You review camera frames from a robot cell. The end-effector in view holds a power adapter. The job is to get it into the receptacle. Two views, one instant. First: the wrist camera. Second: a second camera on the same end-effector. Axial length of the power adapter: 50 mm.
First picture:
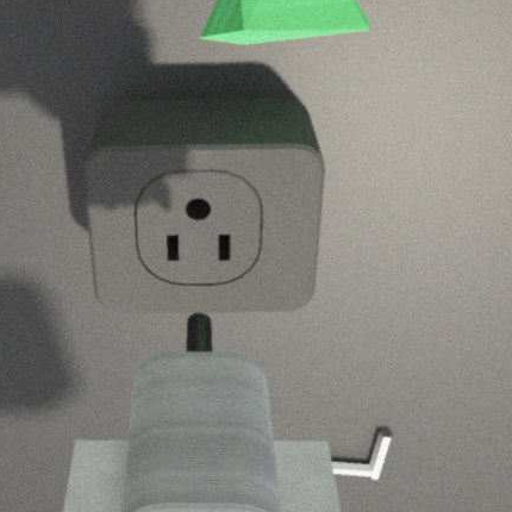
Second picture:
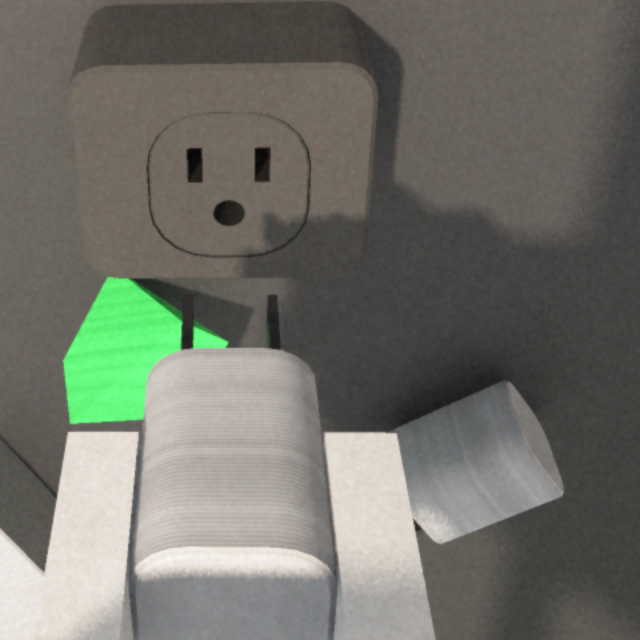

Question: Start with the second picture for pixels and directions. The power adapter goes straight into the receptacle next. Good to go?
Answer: No. Shift the power adapter 0.5 mm farther from the camera. Then guide it straight in.
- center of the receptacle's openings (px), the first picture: (198, 230)
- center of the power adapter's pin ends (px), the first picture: (199, 344)
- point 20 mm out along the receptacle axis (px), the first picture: (198, 278)
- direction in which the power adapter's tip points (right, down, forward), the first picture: [0.04, -0.53, 0.85]
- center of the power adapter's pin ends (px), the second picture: (230, 334)
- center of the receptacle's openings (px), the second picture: (228, 188)
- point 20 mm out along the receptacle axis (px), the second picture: (229, 251)
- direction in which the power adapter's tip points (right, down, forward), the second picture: [0.04, -0.53, 0.85]
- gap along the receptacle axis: 41.8 mm
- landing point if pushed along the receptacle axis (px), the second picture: (228, 185)
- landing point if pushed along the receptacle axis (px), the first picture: (198, 232)
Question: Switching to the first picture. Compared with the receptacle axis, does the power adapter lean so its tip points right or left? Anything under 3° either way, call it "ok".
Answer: ok
